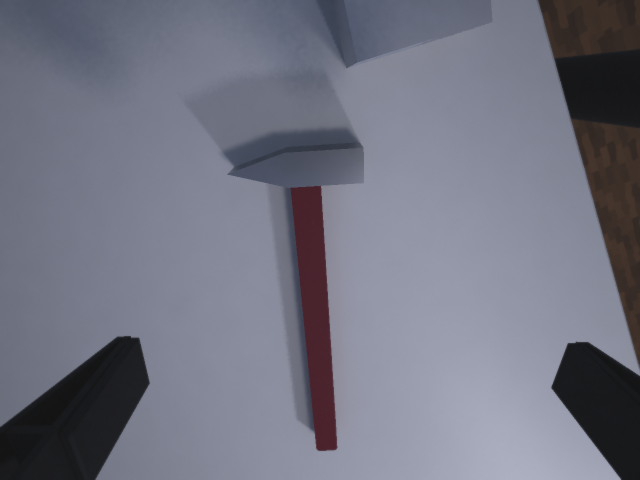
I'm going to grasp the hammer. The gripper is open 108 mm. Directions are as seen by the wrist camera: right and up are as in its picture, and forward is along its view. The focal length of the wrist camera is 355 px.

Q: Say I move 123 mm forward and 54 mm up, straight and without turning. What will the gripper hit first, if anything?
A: Nothing

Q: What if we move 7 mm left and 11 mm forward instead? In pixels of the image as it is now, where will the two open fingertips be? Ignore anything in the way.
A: [139, 347] and [508, 352]

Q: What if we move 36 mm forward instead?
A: [194, 327] and [491, 331]
